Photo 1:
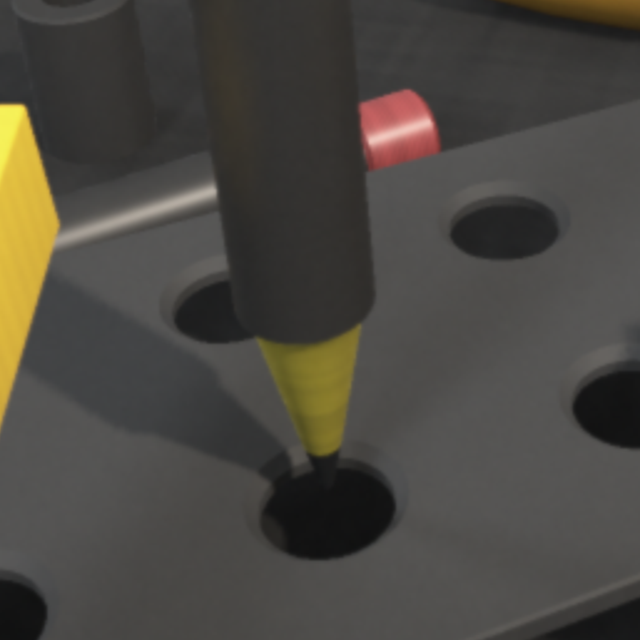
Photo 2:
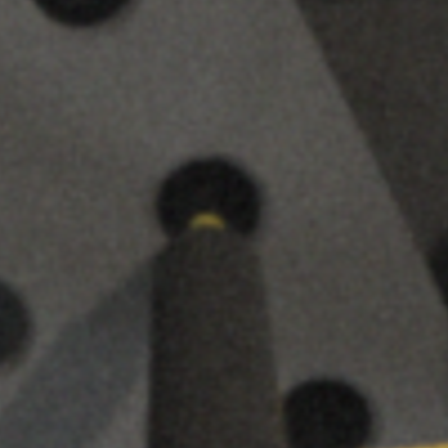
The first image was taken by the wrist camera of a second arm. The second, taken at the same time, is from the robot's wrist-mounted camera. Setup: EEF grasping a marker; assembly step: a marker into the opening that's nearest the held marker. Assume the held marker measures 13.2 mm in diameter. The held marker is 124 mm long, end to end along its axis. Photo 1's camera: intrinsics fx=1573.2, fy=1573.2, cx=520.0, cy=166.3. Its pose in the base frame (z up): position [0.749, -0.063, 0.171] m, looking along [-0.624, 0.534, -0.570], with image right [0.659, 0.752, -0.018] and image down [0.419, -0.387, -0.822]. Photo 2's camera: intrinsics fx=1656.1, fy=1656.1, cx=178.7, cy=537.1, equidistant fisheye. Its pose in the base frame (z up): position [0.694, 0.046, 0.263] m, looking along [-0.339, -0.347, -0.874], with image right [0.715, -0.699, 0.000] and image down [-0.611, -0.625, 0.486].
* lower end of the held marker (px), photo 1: [327, 484]
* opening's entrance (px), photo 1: [326, 497]
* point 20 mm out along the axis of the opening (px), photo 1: [307, 350]
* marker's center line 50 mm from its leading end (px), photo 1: [277, 64]
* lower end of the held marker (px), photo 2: [205, 214]
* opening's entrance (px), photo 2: [207, 211]
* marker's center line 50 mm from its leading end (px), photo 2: [211, 358]
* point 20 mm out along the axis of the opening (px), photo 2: [210, 261]
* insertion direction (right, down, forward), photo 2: [0.00, -0.49, 0.87]
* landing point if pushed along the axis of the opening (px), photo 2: [204, 210]
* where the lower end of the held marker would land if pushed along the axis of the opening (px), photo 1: [328, 494]
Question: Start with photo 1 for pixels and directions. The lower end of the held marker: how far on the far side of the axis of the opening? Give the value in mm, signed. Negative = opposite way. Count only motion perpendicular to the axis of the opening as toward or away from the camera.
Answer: +0.4
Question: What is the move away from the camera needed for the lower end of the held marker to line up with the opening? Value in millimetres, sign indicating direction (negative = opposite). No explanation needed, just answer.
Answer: -0.4
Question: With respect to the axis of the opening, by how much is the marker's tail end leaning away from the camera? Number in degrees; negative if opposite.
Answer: 0
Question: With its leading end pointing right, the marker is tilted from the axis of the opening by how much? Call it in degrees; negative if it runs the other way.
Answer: 0
